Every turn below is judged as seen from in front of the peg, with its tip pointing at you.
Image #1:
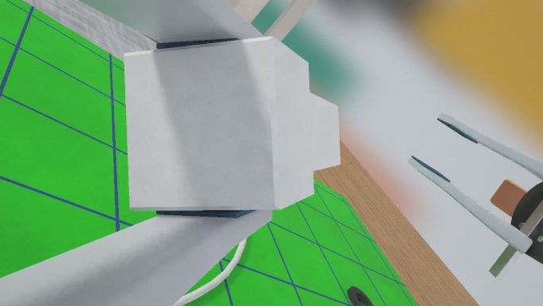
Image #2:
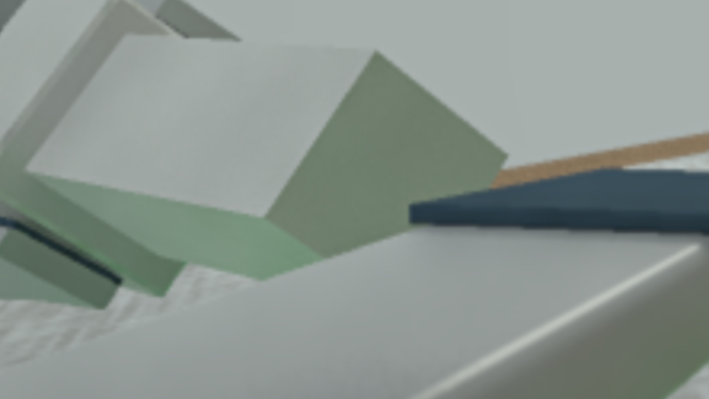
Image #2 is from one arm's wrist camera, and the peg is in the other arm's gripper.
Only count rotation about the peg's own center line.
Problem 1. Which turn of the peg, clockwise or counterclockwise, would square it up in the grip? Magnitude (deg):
counterclockwise, 3°
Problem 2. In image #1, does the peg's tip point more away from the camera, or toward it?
away
